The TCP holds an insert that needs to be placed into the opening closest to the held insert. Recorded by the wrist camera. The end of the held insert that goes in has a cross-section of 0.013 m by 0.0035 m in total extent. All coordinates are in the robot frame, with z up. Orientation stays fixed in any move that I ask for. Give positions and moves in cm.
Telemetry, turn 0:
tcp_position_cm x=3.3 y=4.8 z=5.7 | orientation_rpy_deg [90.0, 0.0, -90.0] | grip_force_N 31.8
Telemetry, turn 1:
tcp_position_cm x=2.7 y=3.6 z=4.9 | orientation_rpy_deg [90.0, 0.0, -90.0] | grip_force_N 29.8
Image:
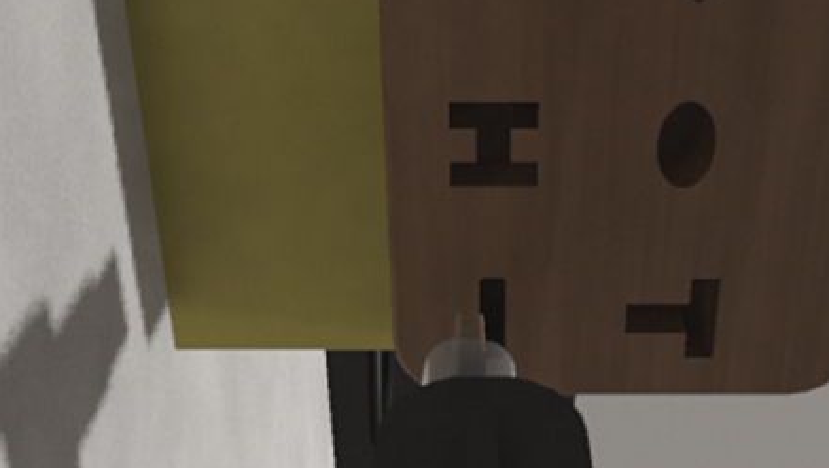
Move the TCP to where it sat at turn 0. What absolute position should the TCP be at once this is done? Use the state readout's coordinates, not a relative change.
x=3.3 y=4.8 z=5.7

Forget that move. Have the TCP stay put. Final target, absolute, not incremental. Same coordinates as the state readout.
x=2.7 y=3.6 z=4.9
